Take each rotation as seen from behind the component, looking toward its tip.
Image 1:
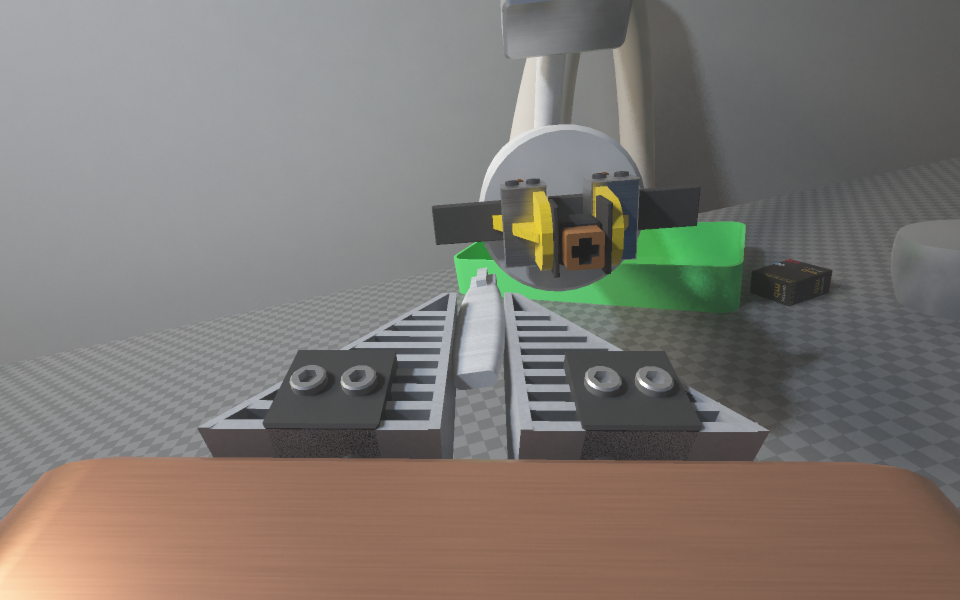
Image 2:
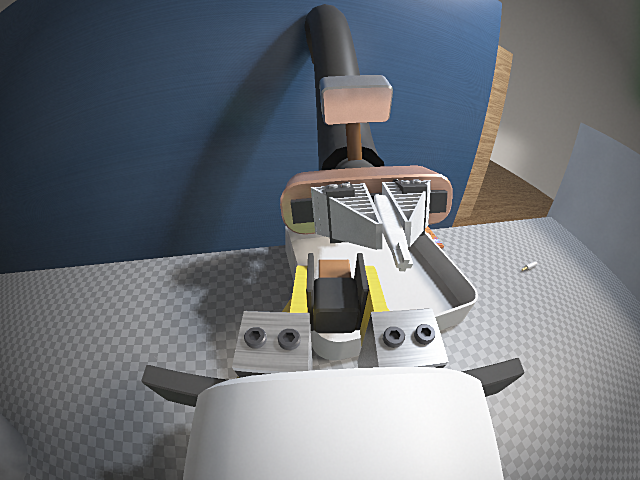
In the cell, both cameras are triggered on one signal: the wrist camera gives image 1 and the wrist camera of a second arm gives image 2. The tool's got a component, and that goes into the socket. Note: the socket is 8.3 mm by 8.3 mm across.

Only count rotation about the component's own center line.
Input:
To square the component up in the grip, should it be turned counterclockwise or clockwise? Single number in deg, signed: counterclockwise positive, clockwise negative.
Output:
-10
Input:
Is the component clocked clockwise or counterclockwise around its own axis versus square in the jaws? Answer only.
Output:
counterclockwise
